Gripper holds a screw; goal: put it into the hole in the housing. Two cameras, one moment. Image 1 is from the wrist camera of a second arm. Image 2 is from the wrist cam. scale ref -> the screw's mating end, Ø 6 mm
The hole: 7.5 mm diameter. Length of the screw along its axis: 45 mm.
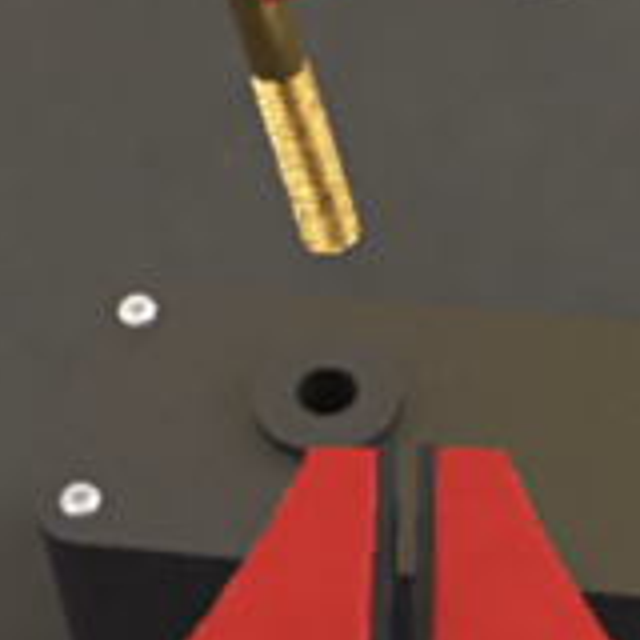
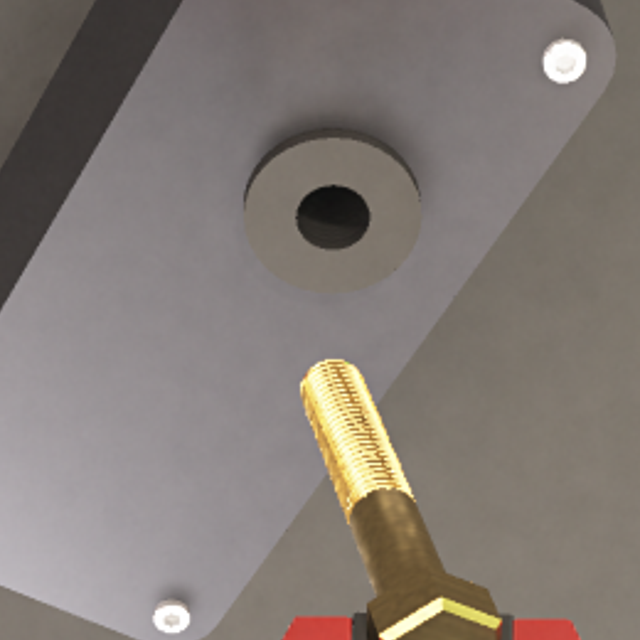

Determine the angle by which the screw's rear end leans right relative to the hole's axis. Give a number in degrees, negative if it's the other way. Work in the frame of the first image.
-8.7

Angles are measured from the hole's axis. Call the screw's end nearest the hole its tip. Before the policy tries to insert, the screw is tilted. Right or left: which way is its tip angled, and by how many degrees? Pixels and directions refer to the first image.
Right, 8.7 degrees

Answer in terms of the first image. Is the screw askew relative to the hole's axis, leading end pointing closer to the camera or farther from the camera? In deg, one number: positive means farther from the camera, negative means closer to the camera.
-6.3

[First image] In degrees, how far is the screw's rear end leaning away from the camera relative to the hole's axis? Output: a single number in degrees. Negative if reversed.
+6.3

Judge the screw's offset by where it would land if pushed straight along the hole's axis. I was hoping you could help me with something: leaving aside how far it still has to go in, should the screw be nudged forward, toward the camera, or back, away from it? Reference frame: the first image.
back

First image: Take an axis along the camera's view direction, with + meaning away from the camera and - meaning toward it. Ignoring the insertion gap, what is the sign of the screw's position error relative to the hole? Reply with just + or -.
-

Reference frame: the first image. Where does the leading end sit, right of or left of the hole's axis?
right

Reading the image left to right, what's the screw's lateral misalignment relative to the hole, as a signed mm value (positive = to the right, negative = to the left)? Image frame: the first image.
+2 mm
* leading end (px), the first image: (332, 235)
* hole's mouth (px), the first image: (327, 391)
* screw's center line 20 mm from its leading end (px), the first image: (287, 93)
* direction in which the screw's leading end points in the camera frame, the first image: [0.19, 0.70, 0.69]
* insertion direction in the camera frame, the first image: [0.02, 0.65, 0.76]
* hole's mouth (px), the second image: (333, 217)
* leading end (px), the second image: (331, 386)
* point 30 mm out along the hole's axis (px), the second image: (346, 385)
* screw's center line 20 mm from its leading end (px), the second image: (375, 495)
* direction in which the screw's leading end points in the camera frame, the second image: [-0.25, -0.52, 0.82]
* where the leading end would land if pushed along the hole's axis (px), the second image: (320, 236)
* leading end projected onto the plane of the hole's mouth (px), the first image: (348, 393)

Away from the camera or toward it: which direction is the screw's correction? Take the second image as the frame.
Toward the camera.

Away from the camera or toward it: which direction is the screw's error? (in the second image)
Away from the camera.
